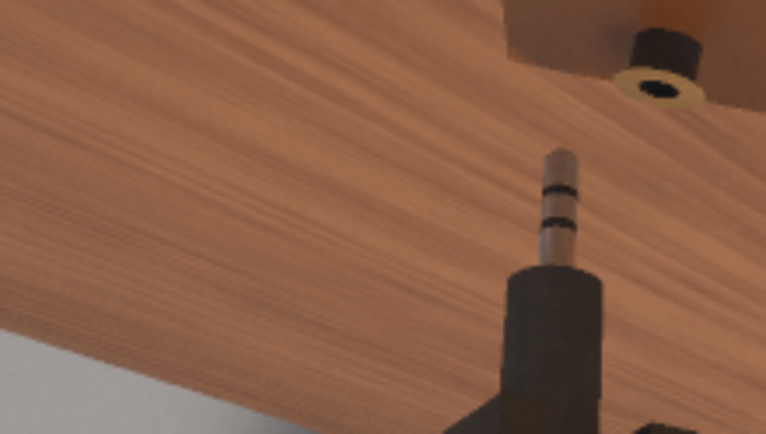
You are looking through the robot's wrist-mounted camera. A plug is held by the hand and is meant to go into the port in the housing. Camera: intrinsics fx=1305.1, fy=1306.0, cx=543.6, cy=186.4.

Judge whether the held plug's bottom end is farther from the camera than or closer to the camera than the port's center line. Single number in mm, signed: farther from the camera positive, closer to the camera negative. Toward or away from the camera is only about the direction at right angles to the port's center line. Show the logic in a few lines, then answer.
Tip at (561, 155), port at (658, 89)
Gap along the axis ≈ 5.9 mm
Pushed straight in, it lands at (575, 100)
Its miss has a component of 30.0 px farther from the camera
Scale that way ≈ 3.94 px/mm
Offset = 30.0 / 3.94 = 7.6 mm
Answer: 7.6
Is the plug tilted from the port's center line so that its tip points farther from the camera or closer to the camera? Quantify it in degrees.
farther, 11 deg
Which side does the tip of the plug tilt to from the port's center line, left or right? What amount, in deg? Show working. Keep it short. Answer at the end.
Tip at (561, 155)
20 mm back along its center line: (552, 346)
If it were straight, that would be at (514, 352)
The difference has a component of 36.6 px right
At about 10.87 px/mm, that's 36.6 / 10.87 = 3.4 mm
Its back end leans asin(3.4 / 20) = 10° that way, so its tip points left
Answer: left, 10 deg
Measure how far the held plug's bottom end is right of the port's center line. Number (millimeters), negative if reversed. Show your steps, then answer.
Tip at (561, 155), port at (658, 89)
Gap along the axis ≈ 5.9 mm
Pushed straight in, it lands at (575, 100)
Its miss has a component of 78.8 px left
Scale that way ≈ 10.37 px/mm
Offset = 78.8 / 10.37 = 7.6 mm
Answer: -7.6
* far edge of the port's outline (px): (656, 97)
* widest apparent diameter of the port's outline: 43 px
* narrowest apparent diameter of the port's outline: 17 px
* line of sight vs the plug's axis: 60 deg
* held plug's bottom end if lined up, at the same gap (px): (645, 147)
